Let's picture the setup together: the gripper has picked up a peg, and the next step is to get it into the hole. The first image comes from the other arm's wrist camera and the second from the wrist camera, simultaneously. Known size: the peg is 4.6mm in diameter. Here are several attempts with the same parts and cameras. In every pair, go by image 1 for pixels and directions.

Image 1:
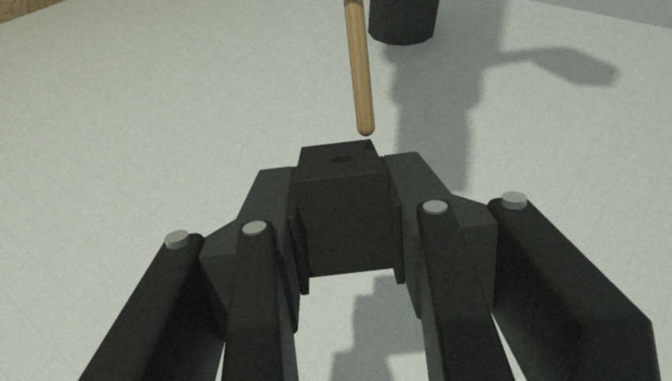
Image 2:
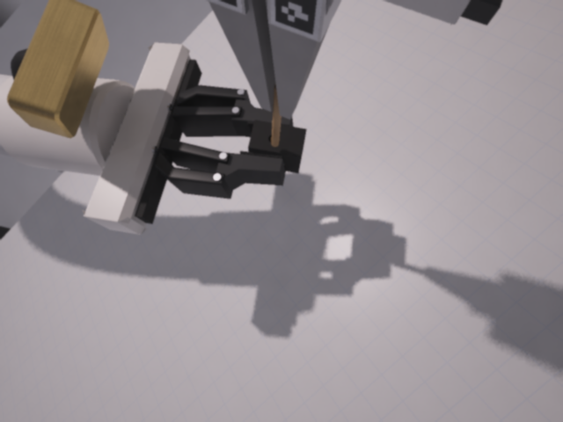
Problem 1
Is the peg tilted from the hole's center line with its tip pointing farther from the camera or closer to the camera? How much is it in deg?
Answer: 2° closer
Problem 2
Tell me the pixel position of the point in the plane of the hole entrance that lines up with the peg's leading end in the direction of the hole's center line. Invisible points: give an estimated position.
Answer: (368, 153)
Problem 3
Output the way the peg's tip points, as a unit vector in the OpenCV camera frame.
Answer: [0.12, 0.95, 0.29]

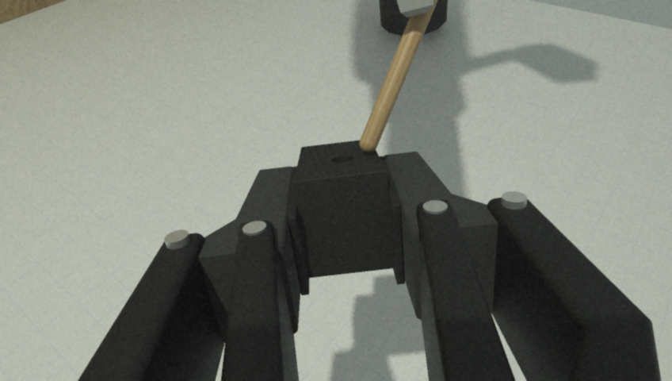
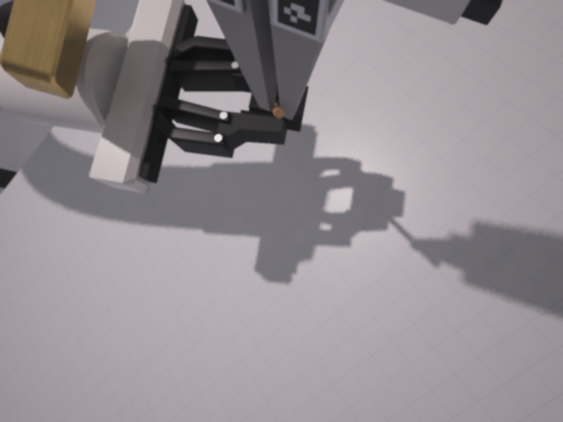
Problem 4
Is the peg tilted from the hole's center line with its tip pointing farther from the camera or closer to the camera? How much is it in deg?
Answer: 12° closer
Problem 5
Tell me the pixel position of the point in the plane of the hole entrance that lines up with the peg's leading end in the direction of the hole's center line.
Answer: (365, 156)
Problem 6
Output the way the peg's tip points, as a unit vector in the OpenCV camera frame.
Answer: [-0.37, 0.92, 0.12]

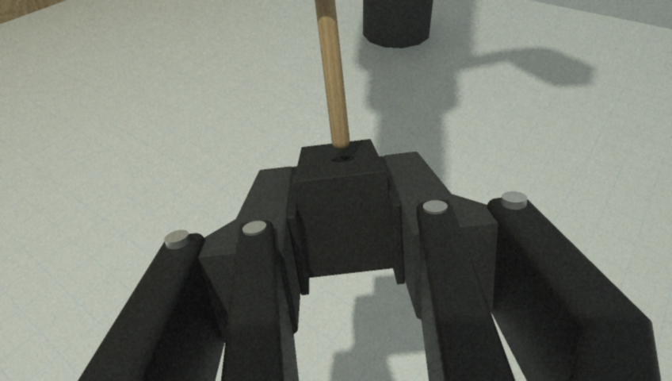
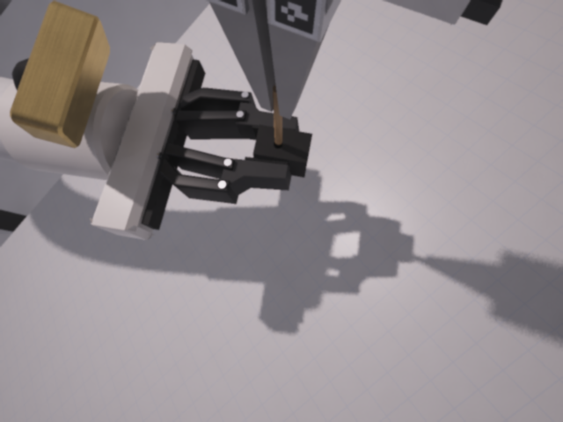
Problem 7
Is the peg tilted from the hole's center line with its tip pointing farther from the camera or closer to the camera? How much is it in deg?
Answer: 0°
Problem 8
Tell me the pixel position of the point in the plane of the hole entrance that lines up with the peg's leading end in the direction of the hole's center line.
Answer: (342, 158)
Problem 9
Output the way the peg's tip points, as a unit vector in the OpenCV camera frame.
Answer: [0.11, 0.94, 0.32]

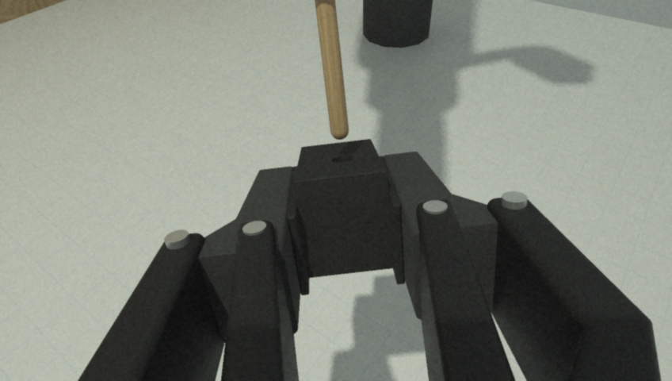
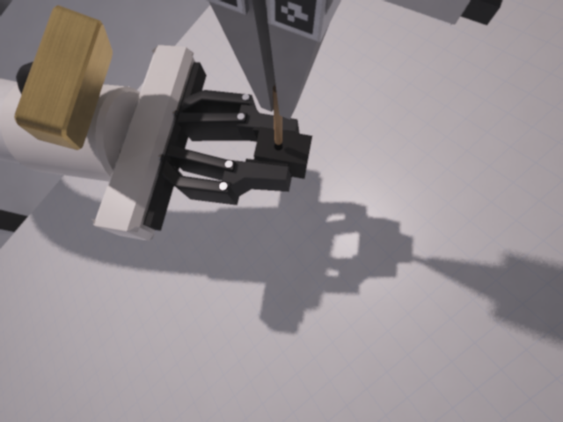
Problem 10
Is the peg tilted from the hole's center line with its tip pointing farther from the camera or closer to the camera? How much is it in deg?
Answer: 0°
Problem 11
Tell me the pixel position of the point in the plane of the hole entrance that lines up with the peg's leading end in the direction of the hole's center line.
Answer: (342, 159)
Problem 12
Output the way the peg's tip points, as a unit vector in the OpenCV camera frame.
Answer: [0.11, 0.94, 0.32]

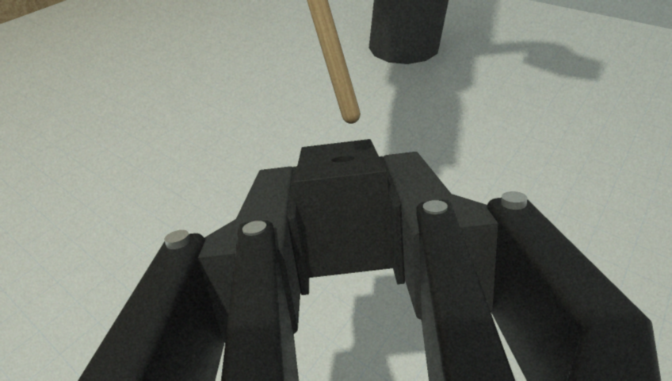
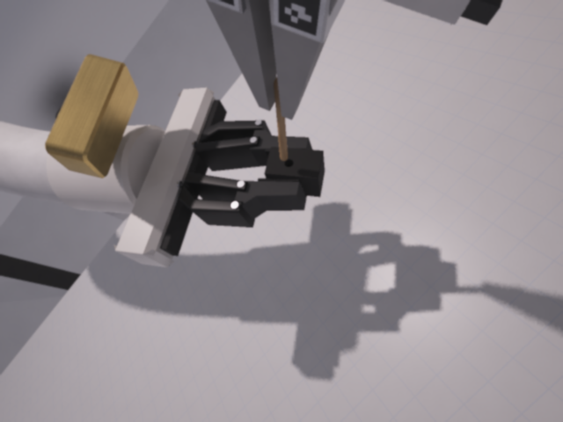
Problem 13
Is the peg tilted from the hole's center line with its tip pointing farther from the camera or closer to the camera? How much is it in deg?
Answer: 3° closer
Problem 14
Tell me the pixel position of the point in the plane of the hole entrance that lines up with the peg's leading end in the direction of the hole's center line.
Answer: (357, 158)
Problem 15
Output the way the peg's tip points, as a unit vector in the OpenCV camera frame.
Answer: [0.30, 0.92, 0.25]

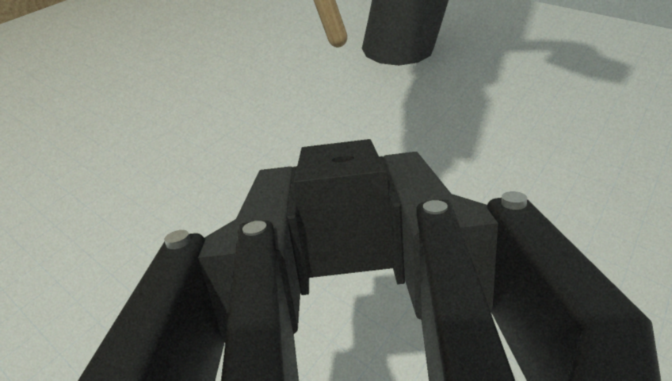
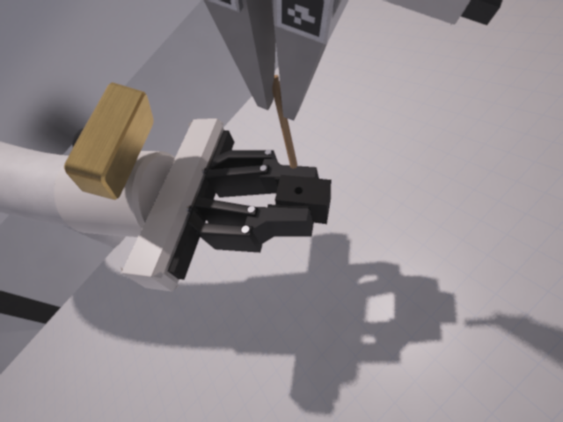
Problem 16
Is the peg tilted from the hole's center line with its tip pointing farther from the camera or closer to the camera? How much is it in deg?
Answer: 10° farther
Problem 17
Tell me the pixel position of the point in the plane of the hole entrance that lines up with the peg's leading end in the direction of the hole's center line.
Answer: (352, 158)
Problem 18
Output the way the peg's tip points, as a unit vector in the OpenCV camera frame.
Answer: [0.35, 0.82, 0.45]
